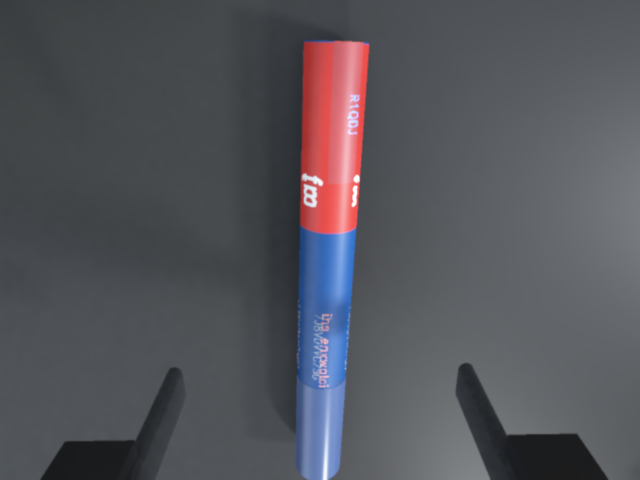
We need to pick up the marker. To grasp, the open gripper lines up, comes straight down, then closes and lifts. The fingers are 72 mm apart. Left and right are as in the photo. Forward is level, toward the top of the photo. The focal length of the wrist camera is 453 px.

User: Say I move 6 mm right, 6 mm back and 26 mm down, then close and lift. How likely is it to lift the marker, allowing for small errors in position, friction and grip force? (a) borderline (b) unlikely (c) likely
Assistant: c
